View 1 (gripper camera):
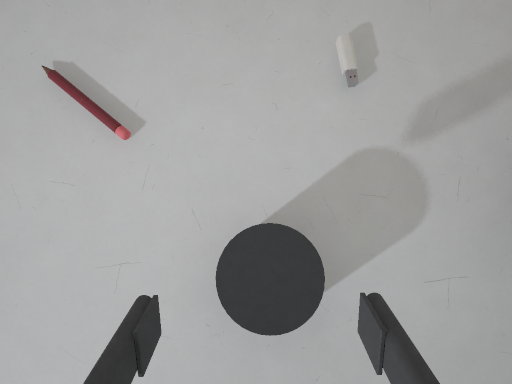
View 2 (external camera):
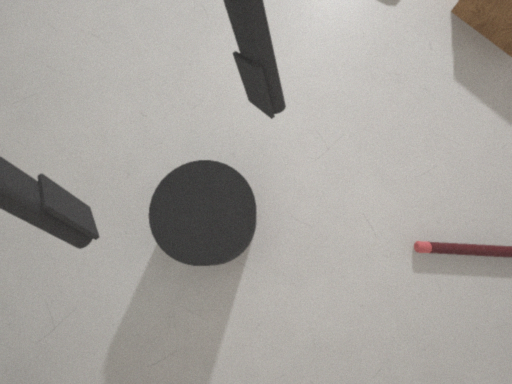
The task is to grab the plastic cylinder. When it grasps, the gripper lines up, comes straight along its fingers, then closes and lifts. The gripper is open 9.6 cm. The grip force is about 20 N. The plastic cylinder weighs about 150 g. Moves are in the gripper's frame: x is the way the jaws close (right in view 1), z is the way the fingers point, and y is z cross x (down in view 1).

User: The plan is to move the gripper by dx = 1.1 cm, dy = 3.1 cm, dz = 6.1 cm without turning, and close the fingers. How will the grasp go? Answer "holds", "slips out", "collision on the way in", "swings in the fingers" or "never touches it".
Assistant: holds

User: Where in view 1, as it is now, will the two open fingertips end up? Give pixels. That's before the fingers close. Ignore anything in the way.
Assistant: (205, 301) and (345, 299)

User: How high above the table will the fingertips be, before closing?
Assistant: 2.3 cm

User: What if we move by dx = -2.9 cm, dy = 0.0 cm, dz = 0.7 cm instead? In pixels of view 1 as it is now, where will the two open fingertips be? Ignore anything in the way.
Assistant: (107, 306) and (297, 304)

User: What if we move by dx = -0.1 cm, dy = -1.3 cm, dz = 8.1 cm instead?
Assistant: (188, 230) and (324, 228)

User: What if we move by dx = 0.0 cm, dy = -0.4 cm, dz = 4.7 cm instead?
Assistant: (180, 262) and (336, 260)

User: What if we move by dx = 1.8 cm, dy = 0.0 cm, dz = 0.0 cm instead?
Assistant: (196, 313) and (395, 311)

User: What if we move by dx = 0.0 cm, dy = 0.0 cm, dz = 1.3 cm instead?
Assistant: (167, 298) and (351, 297)

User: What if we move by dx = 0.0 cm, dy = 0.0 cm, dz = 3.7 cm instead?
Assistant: (177, 276) and (340, 274)

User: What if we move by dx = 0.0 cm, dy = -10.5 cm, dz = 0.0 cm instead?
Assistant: (139, 88) and (374, 85)
